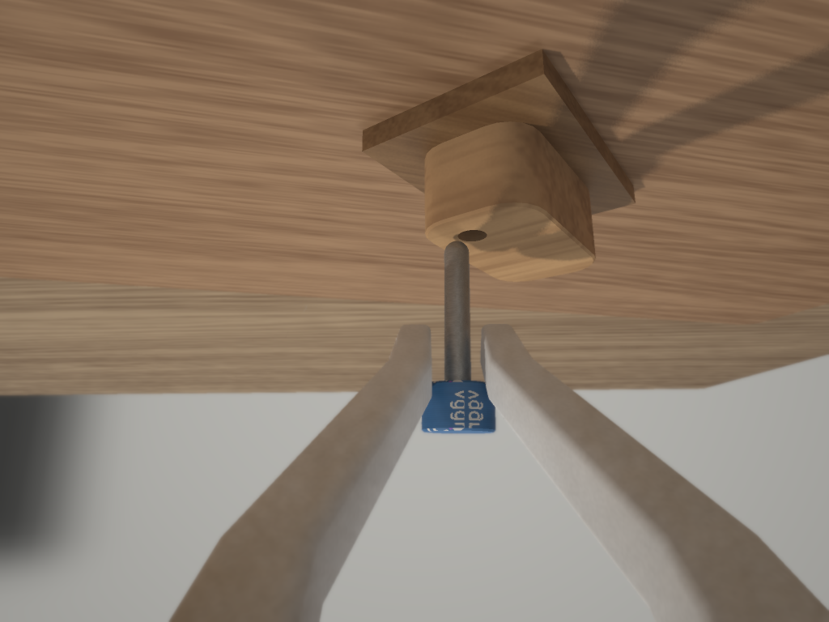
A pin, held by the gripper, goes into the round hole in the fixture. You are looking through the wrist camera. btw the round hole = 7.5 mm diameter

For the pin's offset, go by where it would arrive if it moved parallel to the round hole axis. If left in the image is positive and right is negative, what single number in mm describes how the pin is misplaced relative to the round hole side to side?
+4.1 mm
